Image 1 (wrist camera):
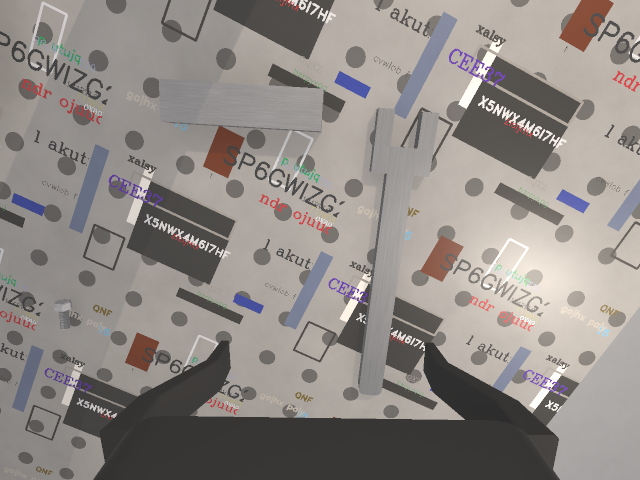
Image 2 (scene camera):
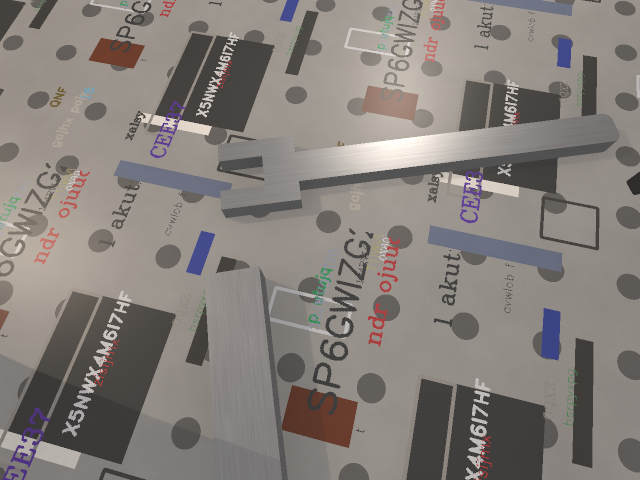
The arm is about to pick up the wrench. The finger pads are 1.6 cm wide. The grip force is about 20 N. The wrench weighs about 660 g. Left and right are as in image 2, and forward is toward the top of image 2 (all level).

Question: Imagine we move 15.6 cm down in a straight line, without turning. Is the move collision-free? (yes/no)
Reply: no
